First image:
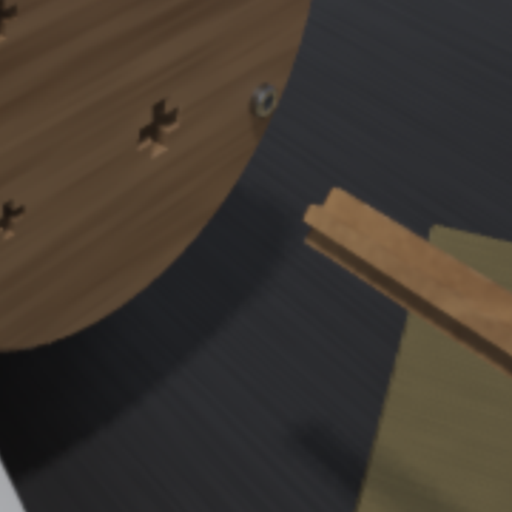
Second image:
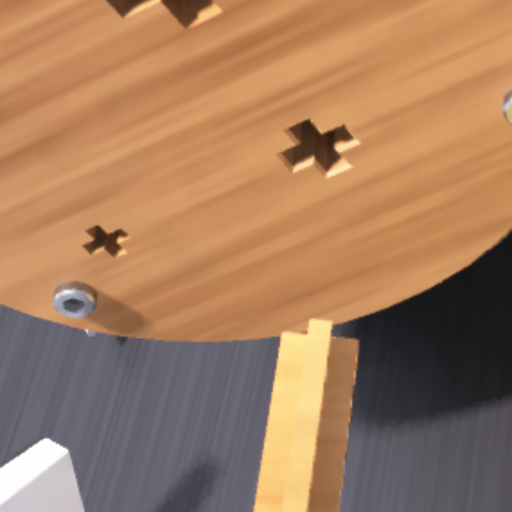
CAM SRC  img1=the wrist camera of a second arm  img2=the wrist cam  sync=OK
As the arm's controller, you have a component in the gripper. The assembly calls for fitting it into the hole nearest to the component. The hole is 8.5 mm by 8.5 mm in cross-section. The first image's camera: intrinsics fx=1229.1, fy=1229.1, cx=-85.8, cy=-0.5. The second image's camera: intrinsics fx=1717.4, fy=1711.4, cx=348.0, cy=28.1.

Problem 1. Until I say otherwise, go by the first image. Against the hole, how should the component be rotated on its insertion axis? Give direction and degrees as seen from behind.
Anticlockwise 33°
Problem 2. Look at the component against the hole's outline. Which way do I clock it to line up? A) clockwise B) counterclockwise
B
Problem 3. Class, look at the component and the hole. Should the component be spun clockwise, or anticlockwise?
anticlockwise
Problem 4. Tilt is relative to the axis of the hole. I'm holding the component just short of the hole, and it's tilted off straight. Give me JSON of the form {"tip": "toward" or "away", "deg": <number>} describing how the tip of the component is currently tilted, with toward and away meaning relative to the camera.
{"tip": "away", "deg": 6}
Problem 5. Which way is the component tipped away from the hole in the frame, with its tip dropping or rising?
rising
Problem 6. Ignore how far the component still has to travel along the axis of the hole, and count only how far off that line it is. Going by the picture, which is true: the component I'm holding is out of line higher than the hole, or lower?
lower
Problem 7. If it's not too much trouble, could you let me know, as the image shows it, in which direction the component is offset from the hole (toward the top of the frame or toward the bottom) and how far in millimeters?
Toward the bottom of the frame, 0.6 mm
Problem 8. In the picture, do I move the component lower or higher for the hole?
Move it higher in the picture.
